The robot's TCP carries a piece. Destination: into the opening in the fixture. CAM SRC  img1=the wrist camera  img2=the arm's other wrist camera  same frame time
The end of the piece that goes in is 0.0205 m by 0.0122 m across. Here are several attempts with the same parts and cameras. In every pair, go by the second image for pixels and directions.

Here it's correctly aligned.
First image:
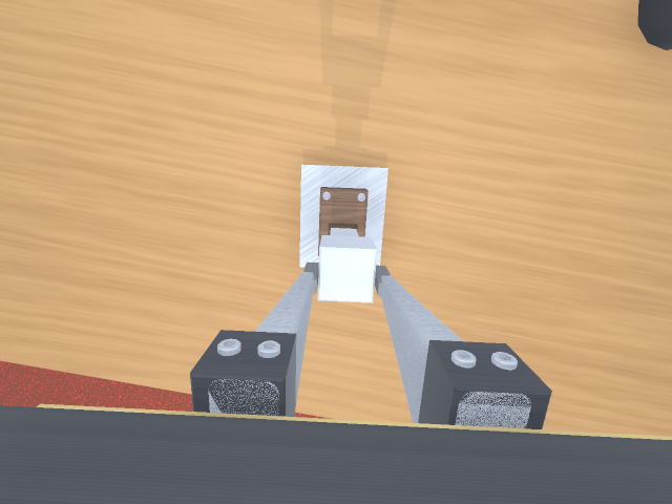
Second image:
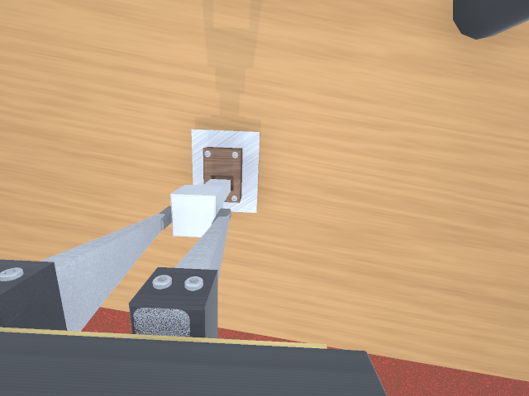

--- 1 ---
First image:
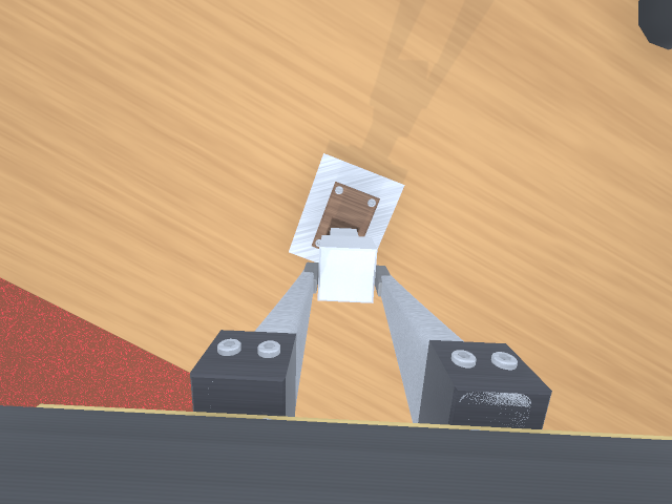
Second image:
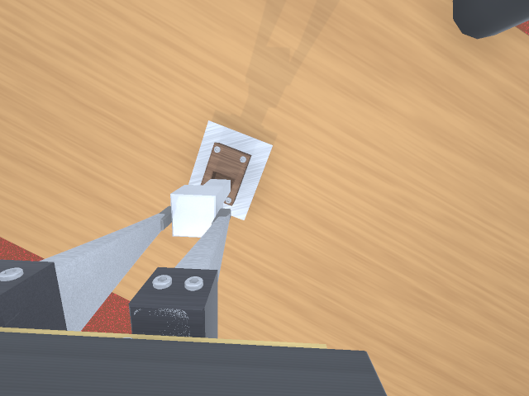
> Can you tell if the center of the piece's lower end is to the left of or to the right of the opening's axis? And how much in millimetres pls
0.5 mm right
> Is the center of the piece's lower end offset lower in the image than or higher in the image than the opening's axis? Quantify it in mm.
1.9 mm lower
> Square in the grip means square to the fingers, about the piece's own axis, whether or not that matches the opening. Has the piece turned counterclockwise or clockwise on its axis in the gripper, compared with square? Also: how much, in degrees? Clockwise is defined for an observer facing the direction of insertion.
0°
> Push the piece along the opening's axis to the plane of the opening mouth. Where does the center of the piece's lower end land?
x=221, y=184
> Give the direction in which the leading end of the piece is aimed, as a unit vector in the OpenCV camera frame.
[0.02, -0.27, 0.96]
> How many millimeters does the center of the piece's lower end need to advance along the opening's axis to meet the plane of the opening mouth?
Unclear at this size: about 0 to 27 mm. A closer look would settle it.

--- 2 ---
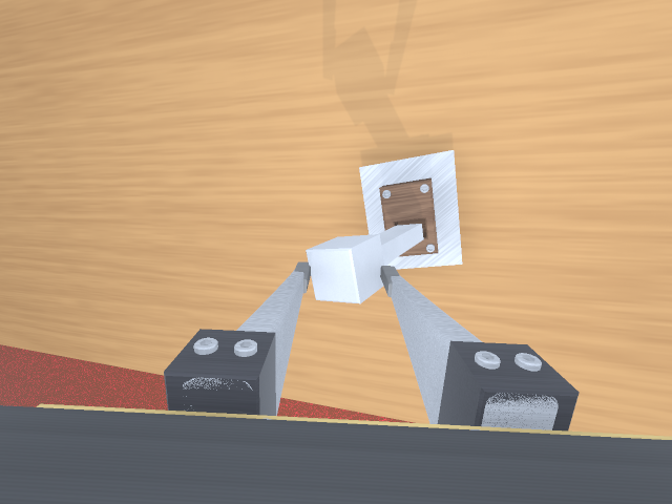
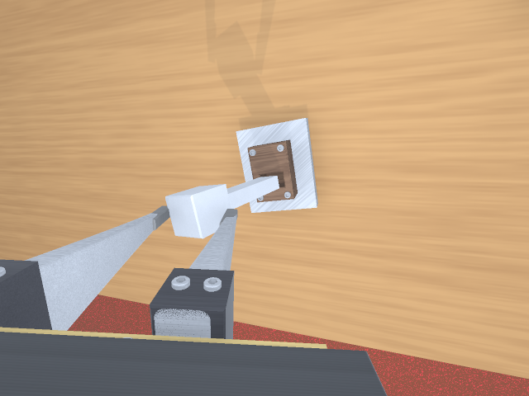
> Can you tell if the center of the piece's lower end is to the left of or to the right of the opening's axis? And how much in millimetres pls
0.1 mm left
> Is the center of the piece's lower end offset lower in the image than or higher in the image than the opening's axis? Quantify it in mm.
0.6 mm higher
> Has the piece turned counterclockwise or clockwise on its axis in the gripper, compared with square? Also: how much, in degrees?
15° counterclockwise
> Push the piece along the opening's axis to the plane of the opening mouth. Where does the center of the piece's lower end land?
x=272, y=180
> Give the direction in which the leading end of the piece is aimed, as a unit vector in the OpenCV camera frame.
[0.58, -0.28, 0.77]
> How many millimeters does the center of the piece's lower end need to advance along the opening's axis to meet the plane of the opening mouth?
Unclear at this size: about 2 to 28 mm. A closer look would settle it.

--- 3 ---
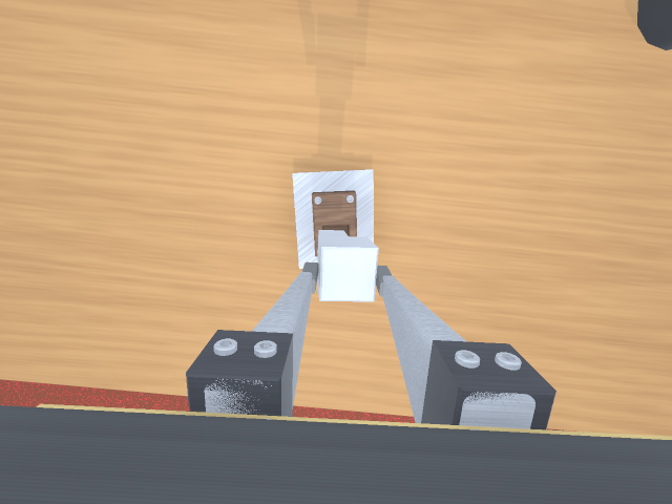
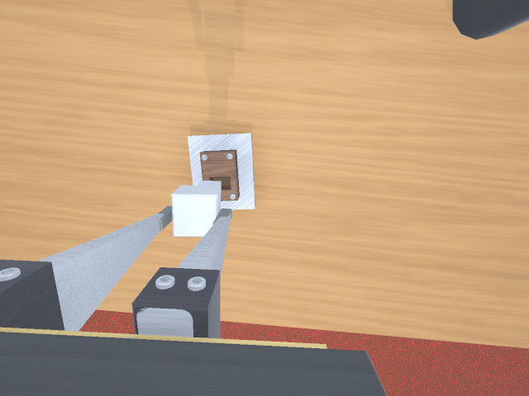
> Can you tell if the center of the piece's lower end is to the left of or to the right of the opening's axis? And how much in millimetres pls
4.8 mm left
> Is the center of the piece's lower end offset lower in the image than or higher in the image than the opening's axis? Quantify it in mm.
2.6 mm higher
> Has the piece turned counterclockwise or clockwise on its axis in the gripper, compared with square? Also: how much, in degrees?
0°
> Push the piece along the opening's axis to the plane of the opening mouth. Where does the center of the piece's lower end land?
x=215, y=181
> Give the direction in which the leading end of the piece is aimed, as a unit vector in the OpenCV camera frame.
[-0.08, -0.25, 0.97]
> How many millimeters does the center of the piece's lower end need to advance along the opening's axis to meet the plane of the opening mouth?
Unclear at this size: about 20 to 51 mm. A closer look would settle it.

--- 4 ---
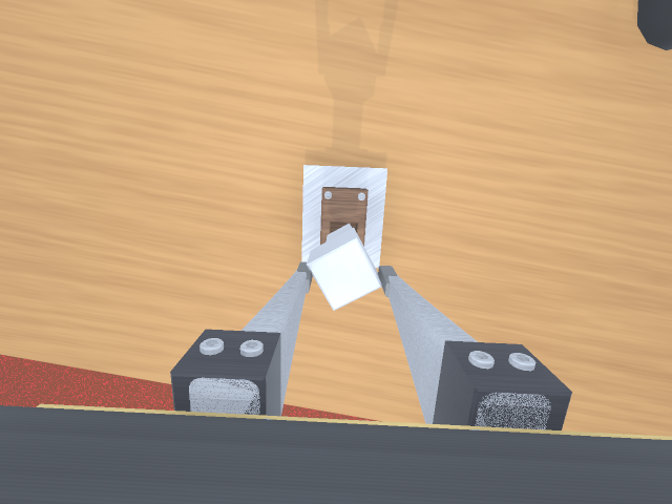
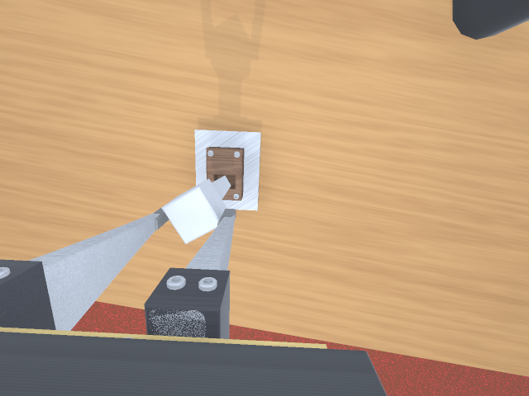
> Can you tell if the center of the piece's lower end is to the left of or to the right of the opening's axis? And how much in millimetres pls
2.0 mm left
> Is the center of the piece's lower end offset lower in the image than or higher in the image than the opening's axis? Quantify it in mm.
0.3 mm higher
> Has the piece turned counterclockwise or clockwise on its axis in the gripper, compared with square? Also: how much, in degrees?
31° counterclockwise
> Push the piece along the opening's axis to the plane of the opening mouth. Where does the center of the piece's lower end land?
x=222, y=181
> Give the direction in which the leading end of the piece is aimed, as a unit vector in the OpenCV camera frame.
[0.02, -0.27, 0.96]
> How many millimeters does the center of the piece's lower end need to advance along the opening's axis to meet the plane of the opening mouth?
Unclear at this size: about 11 to 40 mm. A closer look would settle it.
